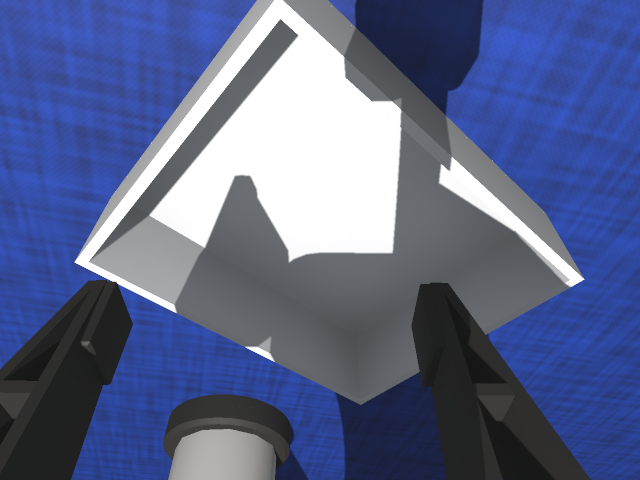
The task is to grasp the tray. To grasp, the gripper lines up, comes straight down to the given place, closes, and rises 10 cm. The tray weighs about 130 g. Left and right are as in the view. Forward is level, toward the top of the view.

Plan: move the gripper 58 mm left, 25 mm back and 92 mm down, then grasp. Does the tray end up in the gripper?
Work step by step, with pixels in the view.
Open fingertips: [67, 171] and [227, 172]
Their height above the table: 15 mm
Way in: clear.
The fingers overlap it by 29 mm from their tips.
Width at the pads: 16 mm
Once gripped, the pads press on it head-on.
Weight: about 130 g
Center of mass: [332, 224], 82 mm horizontally from the middle of where it's gripped
The pads can hold that.
Answer: Yes.

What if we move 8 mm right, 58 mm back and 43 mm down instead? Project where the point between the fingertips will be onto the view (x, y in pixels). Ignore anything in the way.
[311, 321]

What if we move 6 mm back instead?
[272, 320]
